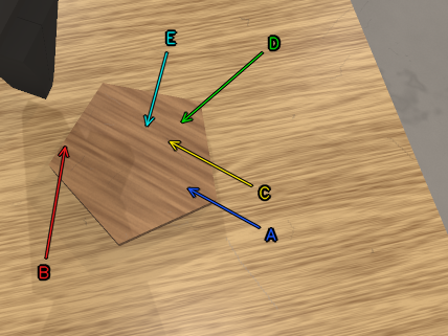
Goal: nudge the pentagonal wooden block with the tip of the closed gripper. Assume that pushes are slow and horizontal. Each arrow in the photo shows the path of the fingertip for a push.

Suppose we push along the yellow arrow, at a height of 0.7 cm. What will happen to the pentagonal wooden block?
It slides, and turns counterclockwise by about 20° (seen from above).
